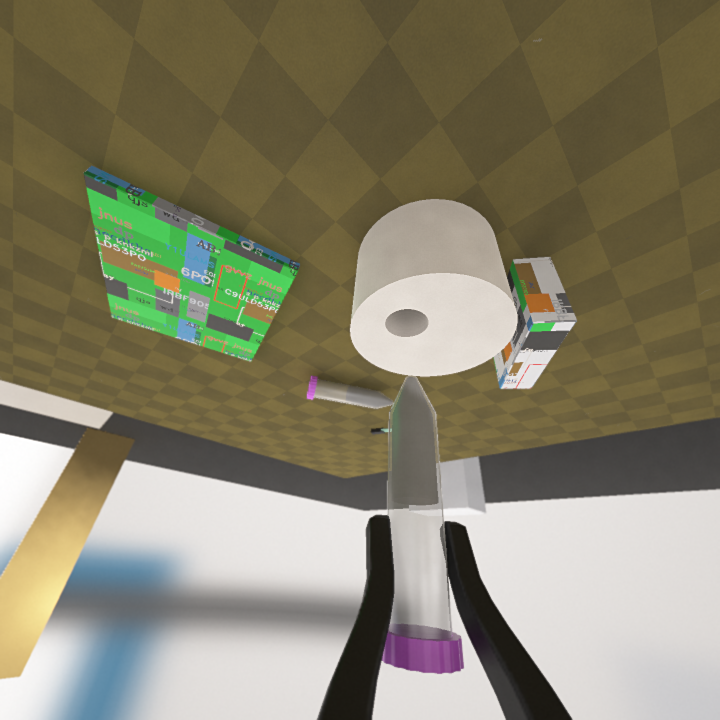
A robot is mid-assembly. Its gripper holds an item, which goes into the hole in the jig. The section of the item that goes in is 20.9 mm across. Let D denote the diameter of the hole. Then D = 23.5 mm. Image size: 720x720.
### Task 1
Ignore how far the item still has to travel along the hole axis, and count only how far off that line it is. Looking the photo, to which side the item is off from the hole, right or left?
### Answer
Right

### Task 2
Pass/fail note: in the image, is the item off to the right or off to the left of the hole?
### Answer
Off to the right
